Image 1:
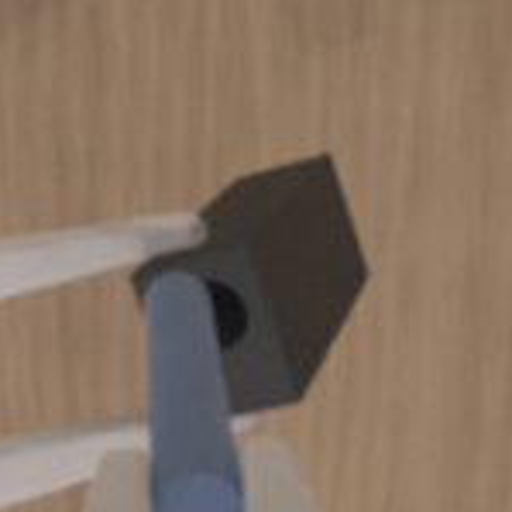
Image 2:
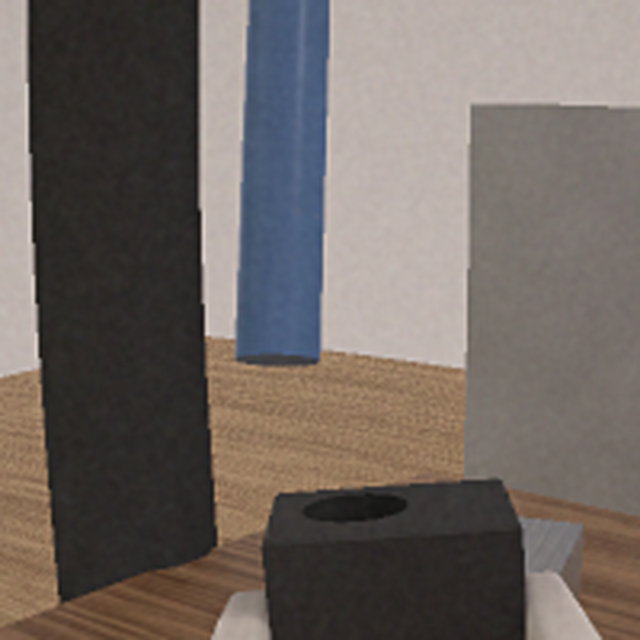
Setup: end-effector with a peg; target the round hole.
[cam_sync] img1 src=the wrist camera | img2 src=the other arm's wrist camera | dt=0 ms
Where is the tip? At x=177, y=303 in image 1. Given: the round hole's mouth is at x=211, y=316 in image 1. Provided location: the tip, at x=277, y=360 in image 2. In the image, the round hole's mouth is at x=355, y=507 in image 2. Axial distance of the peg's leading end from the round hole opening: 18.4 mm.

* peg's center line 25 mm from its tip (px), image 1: x=182, y=357
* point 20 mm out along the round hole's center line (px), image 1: x=179, y=355
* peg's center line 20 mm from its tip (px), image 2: x=282, y=200
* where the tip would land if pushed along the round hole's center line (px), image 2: x=291, y=507
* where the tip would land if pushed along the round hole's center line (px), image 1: x=207, y=270

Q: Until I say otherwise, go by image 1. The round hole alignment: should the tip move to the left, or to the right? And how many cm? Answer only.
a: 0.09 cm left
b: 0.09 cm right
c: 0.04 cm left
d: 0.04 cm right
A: b

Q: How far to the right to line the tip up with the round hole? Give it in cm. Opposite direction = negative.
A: 0.09

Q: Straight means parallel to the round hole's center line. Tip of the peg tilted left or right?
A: Left

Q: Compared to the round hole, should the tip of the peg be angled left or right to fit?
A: Right.

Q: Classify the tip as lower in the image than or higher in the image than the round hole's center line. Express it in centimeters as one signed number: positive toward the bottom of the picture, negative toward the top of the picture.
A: -0.81

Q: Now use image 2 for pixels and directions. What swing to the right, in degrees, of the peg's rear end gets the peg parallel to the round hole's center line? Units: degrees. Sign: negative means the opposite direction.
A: -7

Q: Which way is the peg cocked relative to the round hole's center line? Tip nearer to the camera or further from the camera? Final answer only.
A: nearer

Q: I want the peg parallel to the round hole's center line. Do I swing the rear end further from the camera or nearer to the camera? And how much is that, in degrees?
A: nearer, 17°
